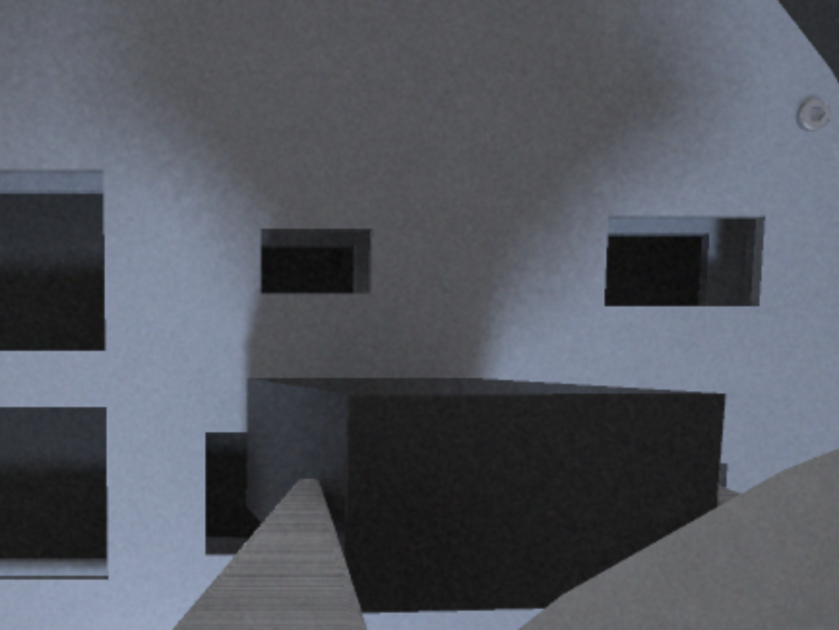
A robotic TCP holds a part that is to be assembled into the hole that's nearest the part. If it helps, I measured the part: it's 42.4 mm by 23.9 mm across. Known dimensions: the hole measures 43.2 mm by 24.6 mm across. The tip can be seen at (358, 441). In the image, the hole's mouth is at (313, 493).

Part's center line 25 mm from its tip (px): (398, 455)
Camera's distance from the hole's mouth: 19.0 cm
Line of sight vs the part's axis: 15.6 degrees

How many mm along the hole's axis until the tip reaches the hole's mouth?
Can't tell exactly from nearly end-on: probably 0 to 19 mm. A side view would settle it.
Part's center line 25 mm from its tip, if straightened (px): (383, 450)
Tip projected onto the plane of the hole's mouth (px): (350, 439)

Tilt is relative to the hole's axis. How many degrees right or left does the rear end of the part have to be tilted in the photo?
5.6° left.

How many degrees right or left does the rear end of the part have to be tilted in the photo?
5.6° left.

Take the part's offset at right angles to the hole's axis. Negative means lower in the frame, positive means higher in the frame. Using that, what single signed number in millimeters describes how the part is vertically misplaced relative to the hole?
+10.9 mm

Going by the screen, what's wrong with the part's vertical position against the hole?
It's high

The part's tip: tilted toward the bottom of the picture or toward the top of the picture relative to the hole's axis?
Up

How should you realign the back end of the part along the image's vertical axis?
Tilt it up
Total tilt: 5.9 degrees
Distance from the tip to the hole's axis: 13.1 mm
